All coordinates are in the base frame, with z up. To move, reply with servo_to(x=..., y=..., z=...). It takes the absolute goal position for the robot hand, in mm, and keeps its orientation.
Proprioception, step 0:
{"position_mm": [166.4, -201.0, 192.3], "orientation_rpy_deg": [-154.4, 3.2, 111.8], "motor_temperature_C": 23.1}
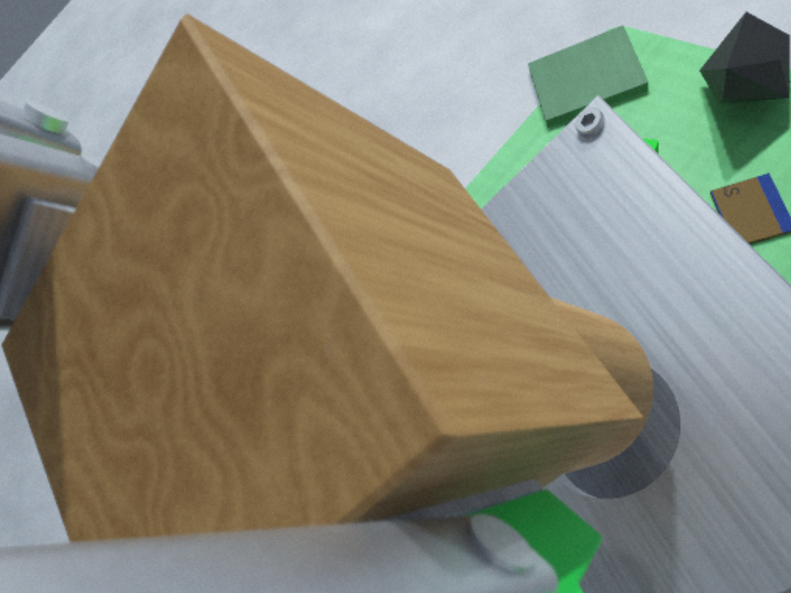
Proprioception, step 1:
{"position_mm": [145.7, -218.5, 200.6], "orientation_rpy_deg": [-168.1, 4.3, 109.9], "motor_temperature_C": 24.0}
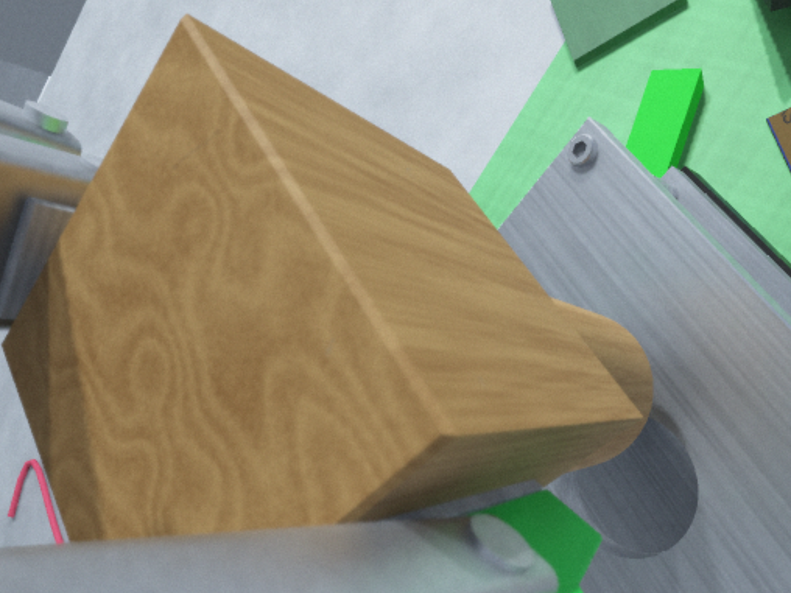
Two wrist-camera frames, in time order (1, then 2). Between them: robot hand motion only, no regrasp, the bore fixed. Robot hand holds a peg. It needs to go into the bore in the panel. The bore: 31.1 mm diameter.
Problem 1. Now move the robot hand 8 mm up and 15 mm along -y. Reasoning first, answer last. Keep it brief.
Now at [145.7, -218.5, 200.6]
Move by [0.0, -15.0, 8.0]
x: 145.7 + 0.0 = 145.7
y: -218.5 - 15.0 = -233.5
z: 200.6 + 8.0 = 208.6
=> servo_to(x=145.7, y=-233.5, z=208.6)
